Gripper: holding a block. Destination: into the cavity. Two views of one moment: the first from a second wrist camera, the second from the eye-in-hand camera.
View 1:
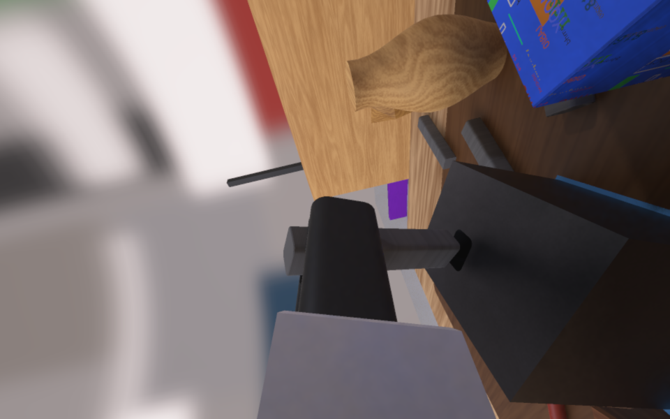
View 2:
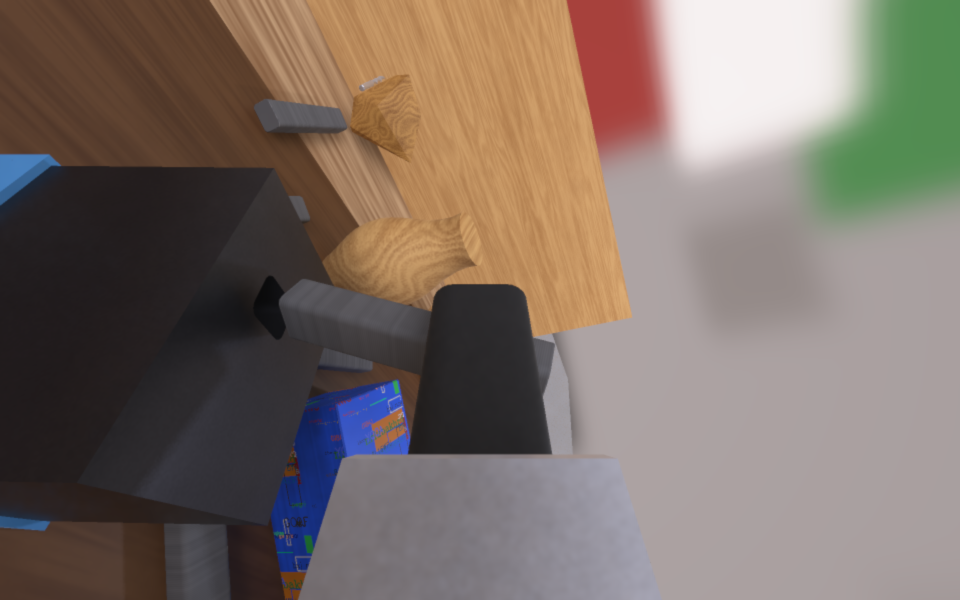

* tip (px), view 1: [444, 248]
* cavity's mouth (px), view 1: [458, 250]
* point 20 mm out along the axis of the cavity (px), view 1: [417, 244]
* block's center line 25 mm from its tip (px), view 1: [399, 249]
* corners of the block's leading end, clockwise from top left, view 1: [446, 227], [462, 246], [443, 269], [429, 249]
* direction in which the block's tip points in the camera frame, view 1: [0.92, 0.05, 0.38]
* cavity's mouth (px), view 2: [274, 308]
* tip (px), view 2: [297, 308]
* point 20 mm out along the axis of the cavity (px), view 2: [344, 309]
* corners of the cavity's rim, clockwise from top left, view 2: [269, 270], [294, 306], [279, 344], [249, 310]
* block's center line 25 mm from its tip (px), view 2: [378, 330]
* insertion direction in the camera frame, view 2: [-1.00, -0.01, 0.01]
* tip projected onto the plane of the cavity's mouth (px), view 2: [274, 308]
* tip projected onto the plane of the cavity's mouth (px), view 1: [458, 250]
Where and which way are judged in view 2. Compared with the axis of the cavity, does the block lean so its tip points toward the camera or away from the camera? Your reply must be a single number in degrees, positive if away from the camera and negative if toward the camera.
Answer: 8
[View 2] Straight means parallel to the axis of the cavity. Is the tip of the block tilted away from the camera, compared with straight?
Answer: Yes
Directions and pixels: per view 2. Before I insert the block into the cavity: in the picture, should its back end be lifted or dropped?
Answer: Lifted
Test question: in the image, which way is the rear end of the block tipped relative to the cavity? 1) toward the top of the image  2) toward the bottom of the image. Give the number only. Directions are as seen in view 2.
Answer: 2
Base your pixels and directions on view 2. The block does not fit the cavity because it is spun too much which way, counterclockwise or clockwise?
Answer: clockwise
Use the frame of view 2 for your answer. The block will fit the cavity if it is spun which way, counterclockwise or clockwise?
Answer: counterclockwise
